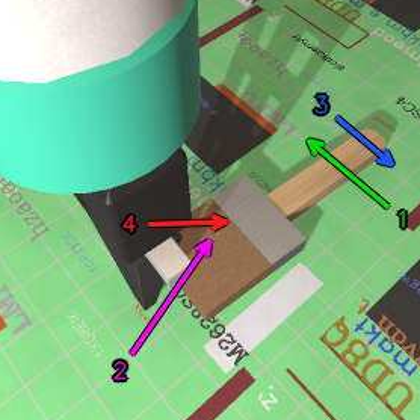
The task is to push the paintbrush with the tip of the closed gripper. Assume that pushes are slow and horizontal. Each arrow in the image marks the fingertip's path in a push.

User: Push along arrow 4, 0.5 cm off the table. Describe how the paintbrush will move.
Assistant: It slides, and turns counterclockwise by about 10° (seen from above).
